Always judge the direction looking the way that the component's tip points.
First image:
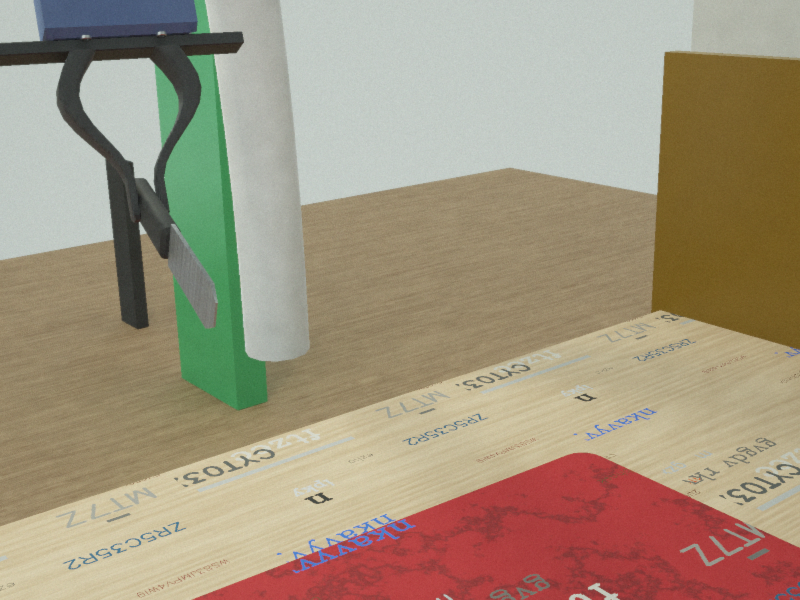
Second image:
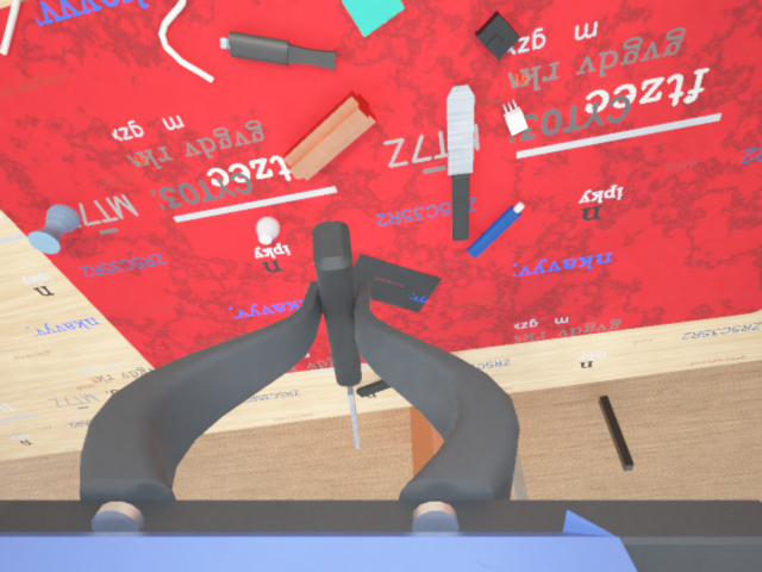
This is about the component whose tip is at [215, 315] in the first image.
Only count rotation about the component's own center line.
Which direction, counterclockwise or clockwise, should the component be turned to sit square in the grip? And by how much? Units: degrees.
Clockwise, 7 degrees
